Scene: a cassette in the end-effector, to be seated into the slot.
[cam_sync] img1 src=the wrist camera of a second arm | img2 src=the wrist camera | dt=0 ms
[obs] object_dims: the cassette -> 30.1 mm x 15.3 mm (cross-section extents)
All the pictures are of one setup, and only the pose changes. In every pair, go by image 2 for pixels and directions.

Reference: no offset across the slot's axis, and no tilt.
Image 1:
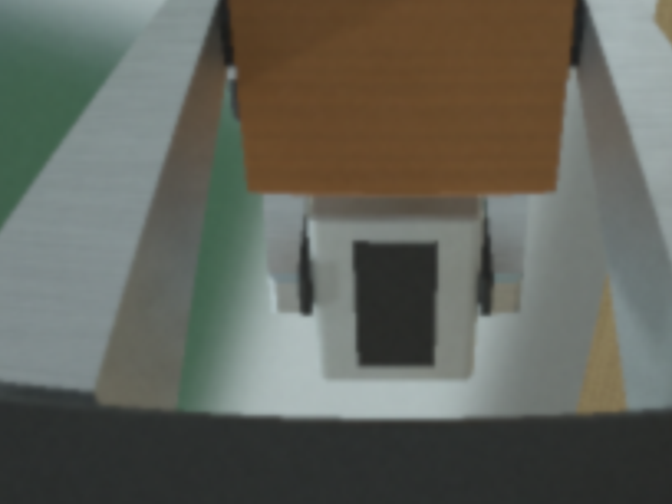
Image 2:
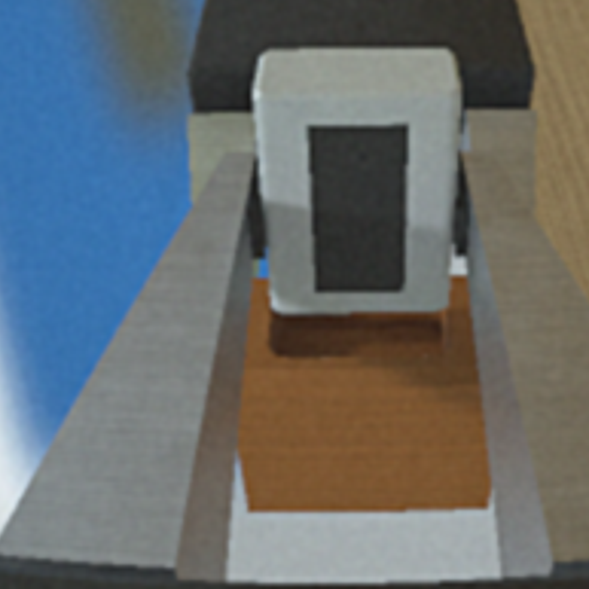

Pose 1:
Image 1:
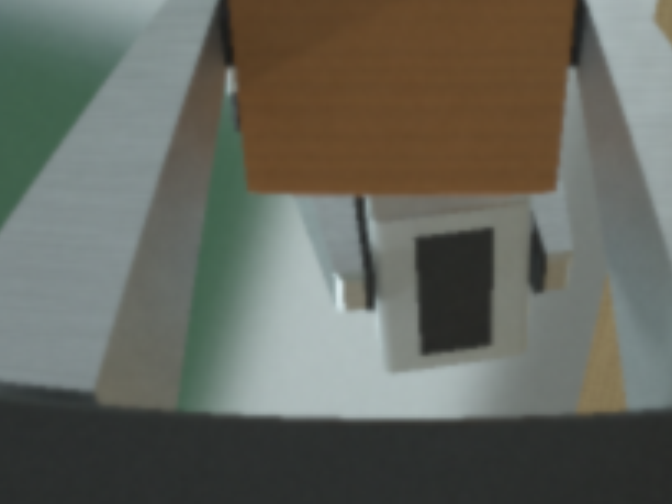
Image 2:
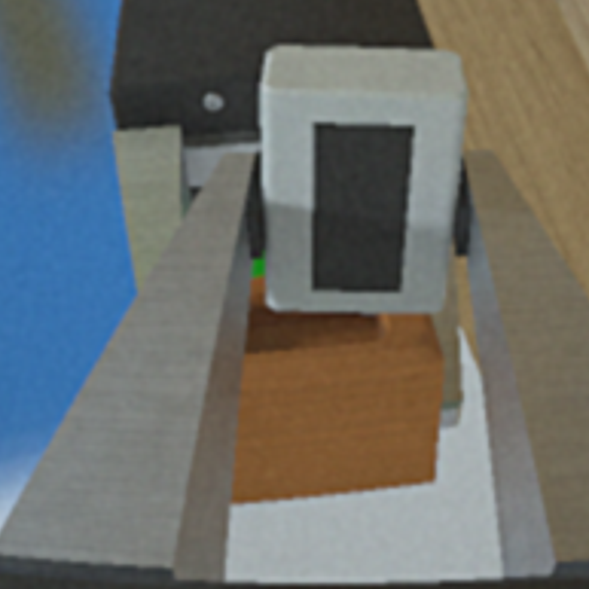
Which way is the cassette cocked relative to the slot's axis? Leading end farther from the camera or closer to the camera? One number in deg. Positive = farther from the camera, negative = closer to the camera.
0

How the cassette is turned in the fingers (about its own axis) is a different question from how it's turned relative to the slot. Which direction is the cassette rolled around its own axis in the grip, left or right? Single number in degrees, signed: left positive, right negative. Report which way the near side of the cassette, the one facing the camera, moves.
0

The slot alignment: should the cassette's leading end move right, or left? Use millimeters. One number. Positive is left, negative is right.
+10.2

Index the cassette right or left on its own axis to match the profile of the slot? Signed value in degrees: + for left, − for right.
-8

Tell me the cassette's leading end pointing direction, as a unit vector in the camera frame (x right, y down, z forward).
[-0.04, 0.84, 0.54]

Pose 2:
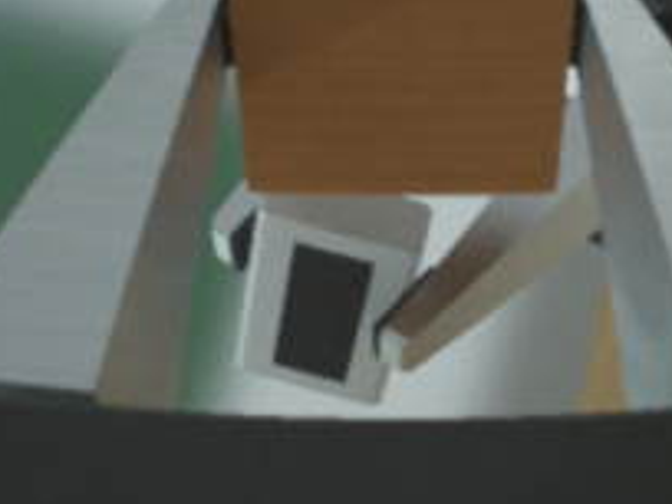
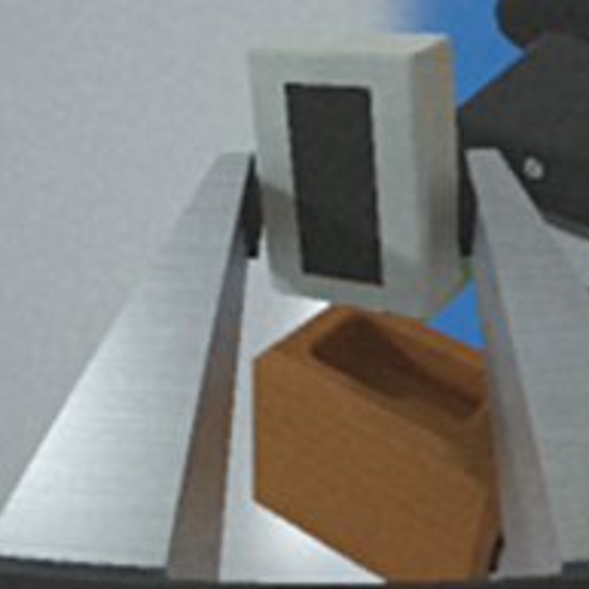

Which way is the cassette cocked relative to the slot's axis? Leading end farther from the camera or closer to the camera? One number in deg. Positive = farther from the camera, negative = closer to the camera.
-7

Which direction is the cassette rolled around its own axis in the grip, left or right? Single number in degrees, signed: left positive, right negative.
+27

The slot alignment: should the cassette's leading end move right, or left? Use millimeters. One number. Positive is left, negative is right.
-8.4

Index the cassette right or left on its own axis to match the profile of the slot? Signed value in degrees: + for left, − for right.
+9

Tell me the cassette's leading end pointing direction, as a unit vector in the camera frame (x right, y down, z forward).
[0.06, 0.95, 0.32]

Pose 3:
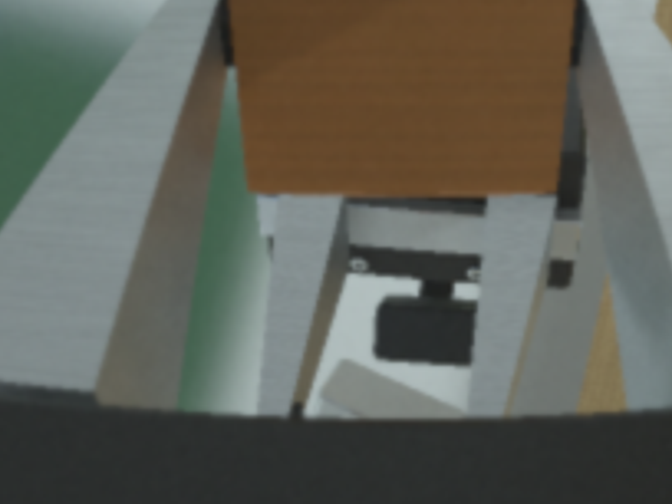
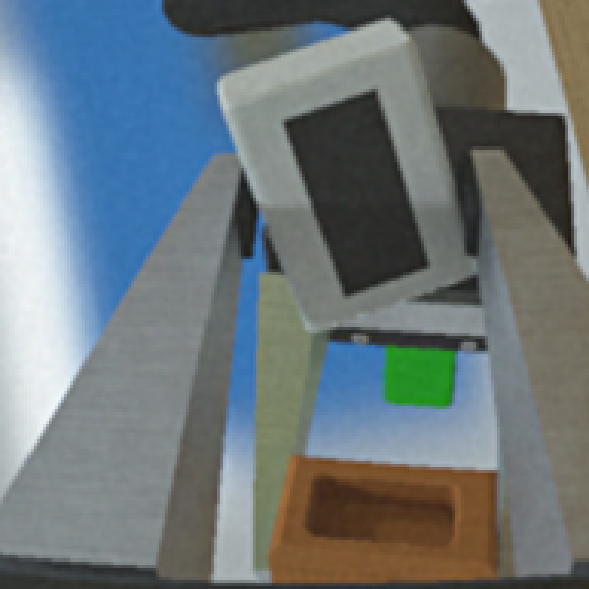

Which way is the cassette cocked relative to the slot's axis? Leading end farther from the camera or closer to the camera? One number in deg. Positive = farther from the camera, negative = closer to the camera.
-7

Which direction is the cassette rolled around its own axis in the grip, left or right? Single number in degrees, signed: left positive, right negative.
-12

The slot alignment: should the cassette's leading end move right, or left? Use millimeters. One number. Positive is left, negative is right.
-0.1

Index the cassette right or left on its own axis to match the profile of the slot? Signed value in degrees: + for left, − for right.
+20

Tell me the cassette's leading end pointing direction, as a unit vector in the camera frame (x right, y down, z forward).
[0.27, 0.87, 0.41]
